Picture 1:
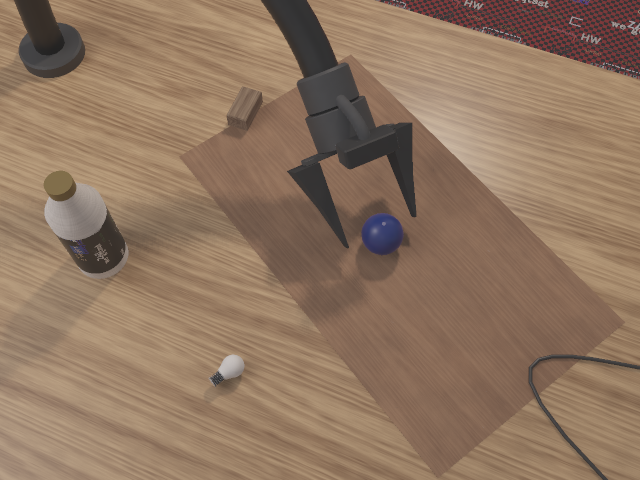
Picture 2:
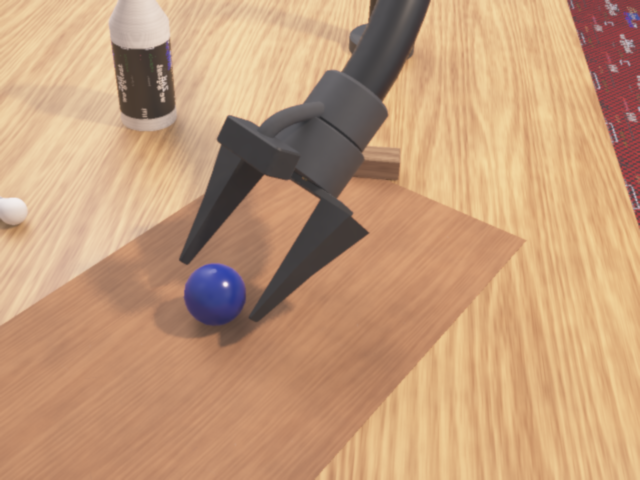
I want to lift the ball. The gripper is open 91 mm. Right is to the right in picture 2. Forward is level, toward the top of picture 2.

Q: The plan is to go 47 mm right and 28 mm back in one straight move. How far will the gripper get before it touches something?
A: About 24 mm
